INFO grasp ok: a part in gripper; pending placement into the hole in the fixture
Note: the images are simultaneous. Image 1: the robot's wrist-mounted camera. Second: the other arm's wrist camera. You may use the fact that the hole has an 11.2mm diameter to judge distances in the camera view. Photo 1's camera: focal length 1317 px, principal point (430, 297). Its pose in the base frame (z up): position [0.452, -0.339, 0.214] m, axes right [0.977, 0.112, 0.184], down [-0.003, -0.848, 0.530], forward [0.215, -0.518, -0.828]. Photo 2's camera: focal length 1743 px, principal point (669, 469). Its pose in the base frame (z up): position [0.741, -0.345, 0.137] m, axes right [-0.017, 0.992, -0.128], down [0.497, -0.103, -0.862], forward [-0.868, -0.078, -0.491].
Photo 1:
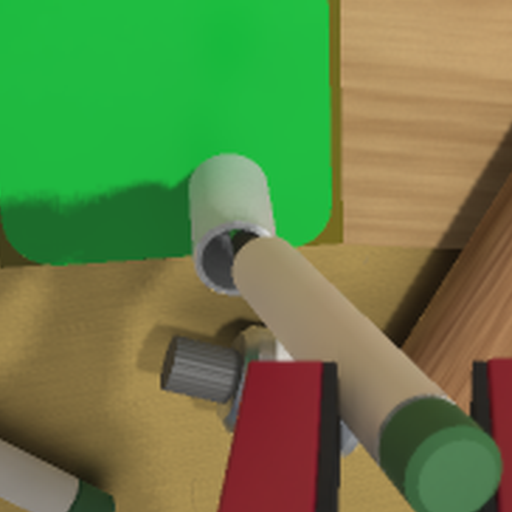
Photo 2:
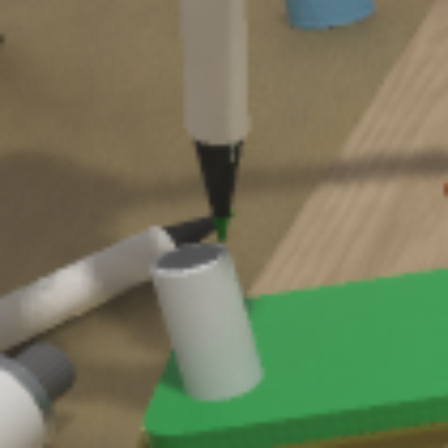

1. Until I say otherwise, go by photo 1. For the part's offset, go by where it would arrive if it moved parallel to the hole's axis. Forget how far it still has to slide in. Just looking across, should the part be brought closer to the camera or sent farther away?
farther away
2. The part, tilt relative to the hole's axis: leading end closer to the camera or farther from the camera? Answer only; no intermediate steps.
Farther
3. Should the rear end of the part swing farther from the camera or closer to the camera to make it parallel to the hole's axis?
Farther
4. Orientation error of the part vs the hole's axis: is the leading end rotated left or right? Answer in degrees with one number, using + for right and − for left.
-11
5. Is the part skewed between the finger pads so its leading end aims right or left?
Left
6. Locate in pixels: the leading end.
(232, 232)
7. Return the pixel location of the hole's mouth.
(237, 260)
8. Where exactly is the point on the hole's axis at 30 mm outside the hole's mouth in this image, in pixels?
(250, 369)
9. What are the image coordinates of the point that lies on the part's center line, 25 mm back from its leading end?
(273, 277)
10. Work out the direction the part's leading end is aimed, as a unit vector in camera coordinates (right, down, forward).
[-0.36, -0.29, 0.89]
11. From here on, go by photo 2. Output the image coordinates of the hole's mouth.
(189, 257)
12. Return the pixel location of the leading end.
(221, 241)
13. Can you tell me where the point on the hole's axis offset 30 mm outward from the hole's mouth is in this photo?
(140, 86)
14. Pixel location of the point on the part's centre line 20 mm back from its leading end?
(218, 136)
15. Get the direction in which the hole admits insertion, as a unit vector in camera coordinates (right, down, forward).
[0.13, 0.86, 0.49]
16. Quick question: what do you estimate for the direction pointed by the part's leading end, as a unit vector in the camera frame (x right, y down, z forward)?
[-0.13, 0.77, 0.62]
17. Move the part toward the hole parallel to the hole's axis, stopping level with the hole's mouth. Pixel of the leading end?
(224, 250)
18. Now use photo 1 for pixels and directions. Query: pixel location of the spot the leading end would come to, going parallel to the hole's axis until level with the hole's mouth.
(231, 226)
